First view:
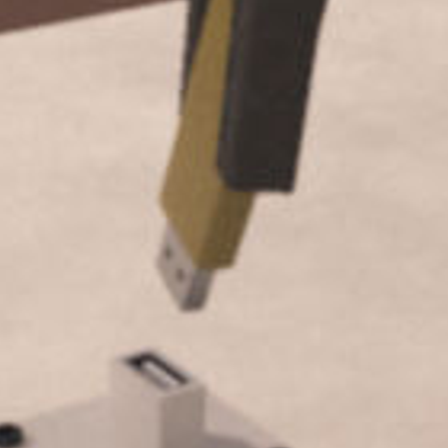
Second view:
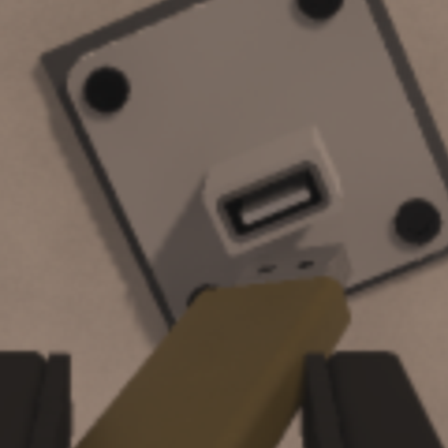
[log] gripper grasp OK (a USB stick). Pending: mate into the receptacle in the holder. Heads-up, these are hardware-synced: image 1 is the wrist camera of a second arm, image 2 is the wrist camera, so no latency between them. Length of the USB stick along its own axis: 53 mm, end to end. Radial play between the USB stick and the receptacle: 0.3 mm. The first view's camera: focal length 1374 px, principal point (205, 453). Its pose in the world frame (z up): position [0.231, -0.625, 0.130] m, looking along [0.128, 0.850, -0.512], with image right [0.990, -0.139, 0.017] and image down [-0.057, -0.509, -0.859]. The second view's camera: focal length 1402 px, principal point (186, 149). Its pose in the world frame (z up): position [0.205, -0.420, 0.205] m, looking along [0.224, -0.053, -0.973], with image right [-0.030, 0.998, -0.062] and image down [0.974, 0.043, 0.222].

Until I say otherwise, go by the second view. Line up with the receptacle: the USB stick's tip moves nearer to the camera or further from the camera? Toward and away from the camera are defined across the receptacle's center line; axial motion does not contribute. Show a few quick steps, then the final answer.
The second view: tip at (304, 263), receptacle at (273, 202)
The first view: tip at (178, 288), receptacle at (156, 370)
Let g be the gap along the axis, d the offset away from the second view's camera, and s the offset to the right in the second view
s ≈ 3.8 mm
In the second view it looks 7.6 mm out along the axis: 0.26 g + 0.97 d - 0.04 s = 7.6
In the first view it looks 13.8 mm out along the axis: 0.89 g + 0.09 d + 0.45 s = 13.8
Solving: g = 13.1 mm, d = 4.5 mm
Final answer: nearer

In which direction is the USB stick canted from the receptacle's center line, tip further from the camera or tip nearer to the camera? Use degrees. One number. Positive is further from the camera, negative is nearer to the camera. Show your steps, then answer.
Tip at (304, 263)
30 mm back along its center line: (219, 384)
If it were straight, that would be at (310, 350)
The difference has a component of 40.0 px further from the camera
At about 8.86 px/mm, that's 40.0 / 8.86 = 4.5 mm
Its rear end leans asin(4.5 / 30) = 9° that way, so its tip points nearer to the camera
Final answer: -9

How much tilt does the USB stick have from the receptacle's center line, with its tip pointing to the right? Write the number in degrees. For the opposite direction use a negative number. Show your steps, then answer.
Tip at (304, 263)
30 mm back along its center line: (219, 384)
If it were straight, that would be at (310, 350)
The difference has a component of 92.6 px to the left
At about 9.43 px/mm, that's 92.6 / 9.43 = 9.8 mm
Its rear end leans asin(9.8 / 30) = 19° that way, so its tip points to the right
Final answer: +19

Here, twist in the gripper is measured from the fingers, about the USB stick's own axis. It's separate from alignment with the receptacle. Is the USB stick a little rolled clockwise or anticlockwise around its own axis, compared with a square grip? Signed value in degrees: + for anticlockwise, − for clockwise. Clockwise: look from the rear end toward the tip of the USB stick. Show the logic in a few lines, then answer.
Across its tip, its midline runs from (300, 247) to (309, 279)
Square in the fingers, that would run from (305, 247) to (304, 279)
So it's rolled about 18° anticlockwise
Final answer: +18

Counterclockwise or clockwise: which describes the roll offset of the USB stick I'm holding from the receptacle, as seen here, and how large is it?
Clockwise, 8°.

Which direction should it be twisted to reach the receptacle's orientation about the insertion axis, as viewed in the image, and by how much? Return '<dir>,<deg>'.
counterclockwise,8
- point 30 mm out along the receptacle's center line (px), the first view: (156, 203)
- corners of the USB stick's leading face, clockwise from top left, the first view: (153, 265), (177, 263), (204, 311), (180, 314)
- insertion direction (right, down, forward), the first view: [-0.02, 0.86, 0.51]
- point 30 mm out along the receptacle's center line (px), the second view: (272, 271)
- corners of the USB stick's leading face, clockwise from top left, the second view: (256, 253), (344, 241), (354, 274), (266, 284)
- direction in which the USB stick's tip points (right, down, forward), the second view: [0.38, -0.36, 0.85]
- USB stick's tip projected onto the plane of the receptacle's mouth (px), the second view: (302, 234)
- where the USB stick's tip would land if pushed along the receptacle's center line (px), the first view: (178, 358)

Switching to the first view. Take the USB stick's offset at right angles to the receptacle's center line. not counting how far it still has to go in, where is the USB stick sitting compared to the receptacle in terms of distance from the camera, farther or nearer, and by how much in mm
farther, 4.7 mm

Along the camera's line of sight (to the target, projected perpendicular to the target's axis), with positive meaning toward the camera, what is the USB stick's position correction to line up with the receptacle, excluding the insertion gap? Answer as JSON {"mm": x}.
{"mm": 4.7}

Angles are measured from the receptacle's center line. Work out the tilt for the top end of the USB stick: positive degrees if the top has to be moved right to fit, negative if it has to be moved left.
-12°

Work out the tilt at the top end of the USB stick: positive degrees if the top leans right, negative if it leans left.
+12°
